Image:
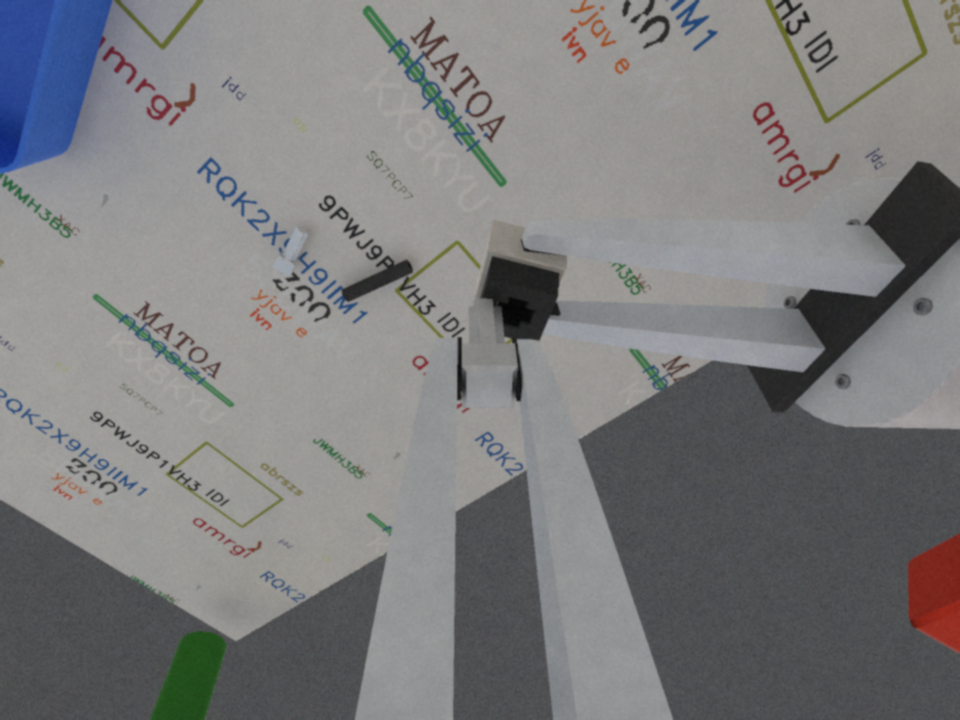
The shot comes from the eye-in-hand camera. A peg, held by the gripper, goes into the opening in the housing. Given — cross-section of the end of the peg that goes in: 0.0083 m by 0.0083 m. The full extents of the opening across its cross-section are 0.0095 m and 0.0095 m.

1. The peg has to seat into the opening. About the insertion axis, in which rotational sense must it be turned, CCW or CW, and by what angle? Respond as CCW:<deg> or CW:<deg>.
CW:12
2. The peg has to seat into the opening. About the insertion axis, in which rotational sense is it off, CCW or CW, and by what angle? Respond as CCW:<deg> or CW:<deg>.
CCW:12
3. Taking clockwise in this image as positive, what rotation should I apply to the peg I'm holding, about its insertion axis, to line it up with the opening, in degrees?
+12°
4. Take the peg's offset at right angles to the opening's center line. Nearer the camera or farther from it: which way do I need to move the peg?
Farther from it.
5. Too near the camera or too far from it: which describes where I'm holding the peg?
Too near the camera.
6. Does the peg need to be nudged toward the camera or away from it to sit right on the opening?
Away from it
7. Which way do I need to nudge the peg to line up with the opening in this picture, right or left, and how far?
Right, 8 mm
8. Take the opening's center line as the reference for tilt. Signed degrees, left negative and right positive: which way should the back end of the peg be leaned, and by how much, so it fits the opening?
-7°
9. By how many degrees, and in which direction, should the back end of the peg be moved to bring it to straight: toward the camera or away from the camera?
11°, away from the camera
